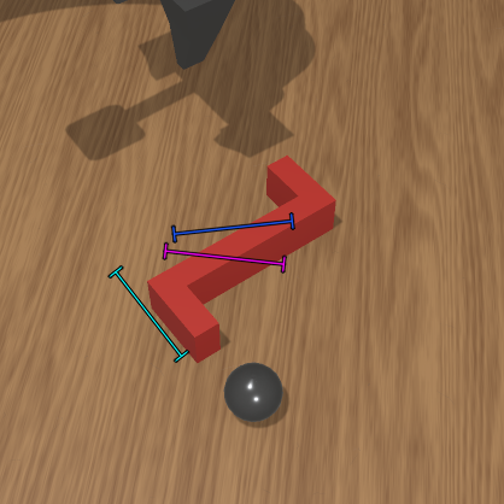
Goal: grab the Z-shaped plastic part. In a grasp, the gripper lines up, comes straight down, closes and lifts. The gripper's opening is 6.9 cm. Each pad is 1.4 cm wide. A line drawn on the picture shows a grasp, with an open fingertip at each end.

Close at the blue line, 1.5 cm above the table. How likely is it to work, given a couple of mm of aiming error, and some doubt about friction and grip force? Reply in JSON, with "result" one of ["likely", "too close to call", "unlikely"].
{"result": "unlikely"}
